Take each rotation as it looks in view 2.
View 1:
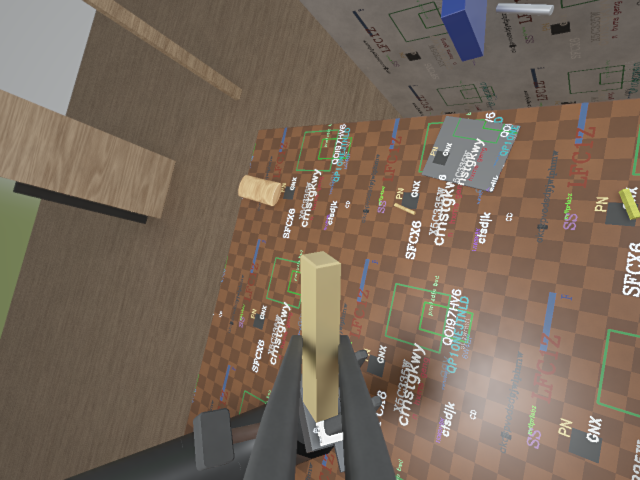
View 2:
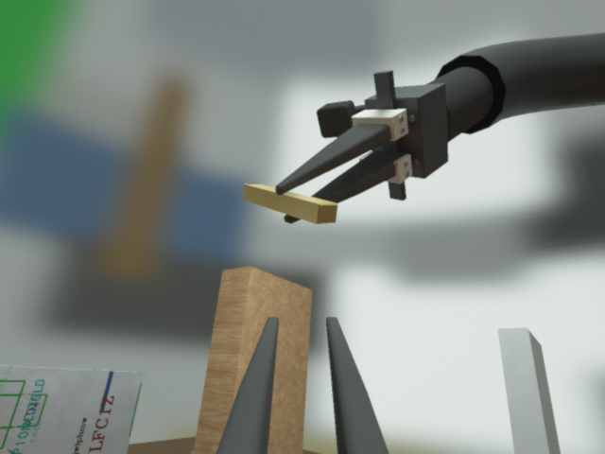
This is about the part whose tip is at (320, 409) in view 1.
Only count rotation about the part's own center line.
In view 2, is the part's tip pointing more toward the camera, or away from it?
Toward

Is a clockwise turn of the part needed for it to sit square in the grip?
No
